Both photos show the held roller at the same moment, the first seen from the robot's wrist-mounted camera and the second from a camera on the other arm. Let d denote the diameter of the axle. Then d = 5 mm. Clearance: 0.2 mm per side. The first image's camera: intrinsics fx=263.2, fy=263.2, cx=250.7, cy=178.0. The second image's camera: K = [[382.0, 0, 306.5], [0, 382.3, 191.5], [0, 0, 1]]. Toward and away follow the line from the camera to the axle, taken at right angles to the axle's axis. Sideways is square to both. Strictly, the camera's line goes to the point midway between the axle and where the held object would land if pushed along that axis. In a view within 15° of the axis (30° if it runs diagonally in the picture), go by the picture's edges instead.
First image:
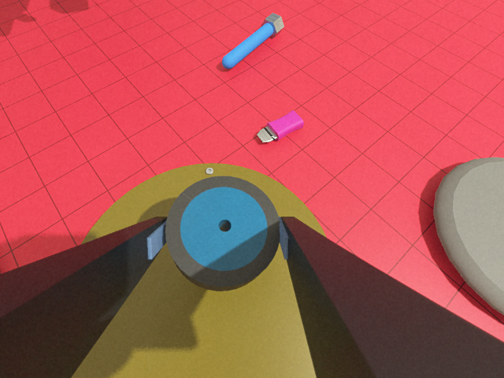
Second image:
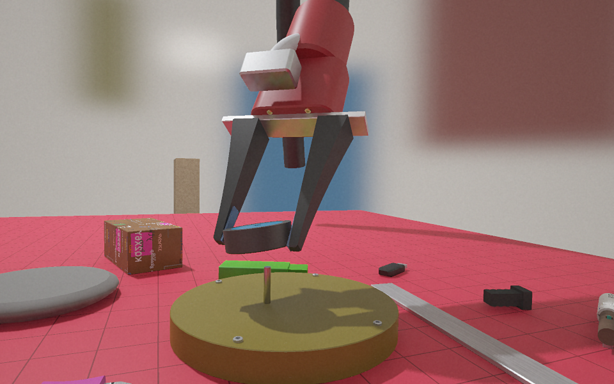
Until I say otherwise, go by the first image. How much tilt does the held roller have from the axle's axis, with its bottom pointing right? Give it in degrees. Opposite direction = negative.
-8.3
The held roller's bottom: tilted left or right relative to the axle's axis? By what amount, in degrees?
8.3° left
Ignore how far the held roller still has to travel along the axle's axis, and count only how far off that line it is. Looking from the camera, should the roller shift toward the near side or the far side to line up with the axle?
Near side
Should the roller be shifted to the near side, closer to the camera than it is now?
Yes
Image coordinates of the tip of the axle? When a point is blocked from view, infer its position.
(216, 250)
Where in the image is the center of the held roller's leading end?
(222, 236)
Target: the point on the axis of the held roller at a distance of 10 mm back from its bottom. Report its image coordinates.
(224, 229)
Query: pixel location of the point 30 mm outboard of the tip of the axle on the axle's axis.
(208, 233)
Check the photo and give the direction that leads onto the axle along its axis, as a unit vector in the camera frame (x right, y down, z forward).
[0.00, 0.48, 0.88]
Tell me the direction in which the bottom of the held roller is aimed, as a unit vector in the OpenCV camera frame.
[-0.16, 0.48, 0.86]
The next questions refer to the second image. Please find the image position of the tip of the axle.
(267, 266)
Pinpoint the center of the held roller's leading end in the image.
(260, 247)
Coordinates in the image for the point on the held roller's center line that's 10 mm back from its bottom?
(258, 233)
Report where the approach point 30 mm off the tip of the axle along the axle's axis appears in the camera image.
(268, 225)
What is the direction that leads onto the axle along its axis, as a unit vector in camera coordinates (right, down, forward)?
[-0.02, 1.00, 0.05]
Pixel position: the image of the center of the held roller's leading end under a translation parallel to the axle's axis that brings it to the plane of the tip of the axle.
(259, 267)
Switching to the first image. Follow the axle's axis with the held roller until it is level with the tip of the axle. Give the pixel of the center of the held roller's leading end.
(225, 244)
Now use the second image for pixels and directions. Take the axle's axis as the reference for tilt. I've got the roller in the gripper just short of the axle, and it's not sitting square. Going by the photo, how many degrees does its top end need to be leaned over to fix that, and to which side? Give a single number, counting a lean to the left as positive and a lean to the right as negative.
-8.2°
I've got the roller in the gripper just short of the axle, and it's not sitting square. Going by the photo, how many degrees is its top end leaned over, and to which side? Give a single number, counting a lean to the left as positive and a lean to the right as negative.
8.2°
